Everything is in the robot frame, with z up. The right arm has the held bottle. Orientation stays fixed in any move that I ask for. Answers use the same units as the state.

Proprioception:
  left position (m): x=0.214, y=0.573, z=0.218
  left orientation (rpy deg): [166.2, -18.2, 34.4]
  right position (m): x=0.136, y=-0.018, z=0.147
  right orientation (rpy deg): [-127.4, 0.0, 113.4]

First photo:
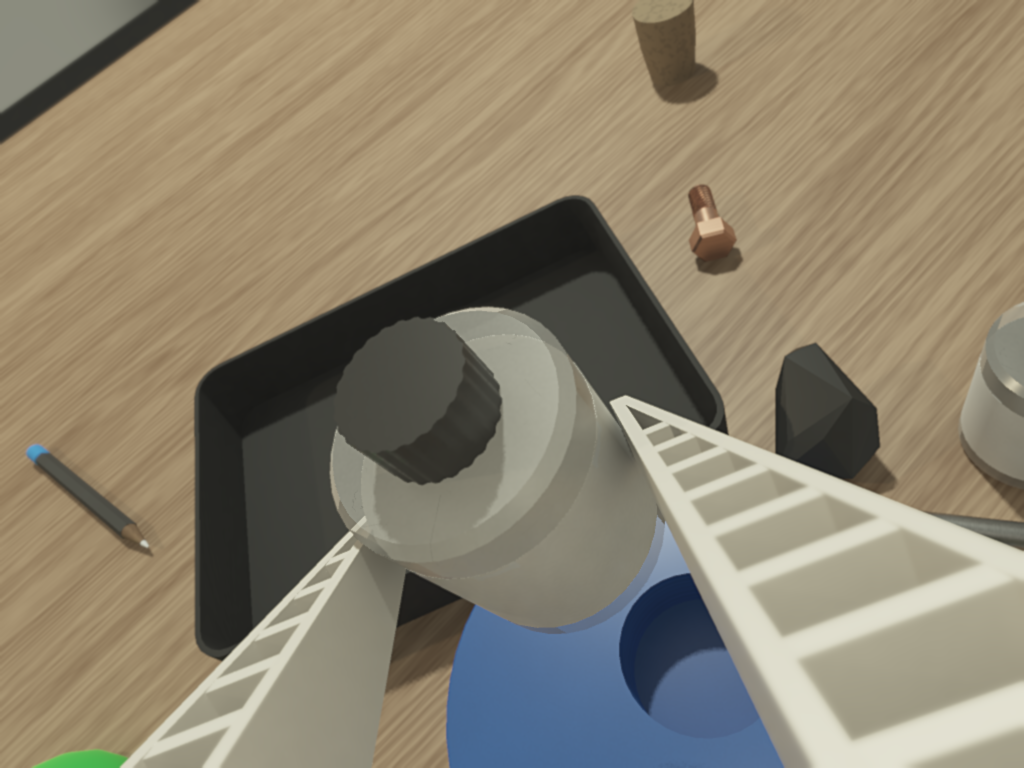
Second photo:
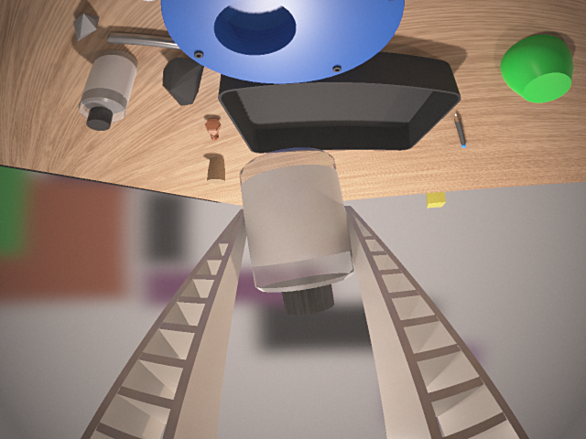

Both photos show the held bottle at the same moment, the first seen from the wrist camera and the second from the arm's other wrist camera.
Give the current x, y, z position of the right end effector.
x=0.136, y=-0.018, z=0.147

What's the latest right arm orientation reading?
[-127.4, 0.0, 113.4]

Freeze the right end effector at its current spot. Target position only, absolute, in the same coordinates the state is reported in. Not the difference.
x=0.136, y=-0.018, z=0.147
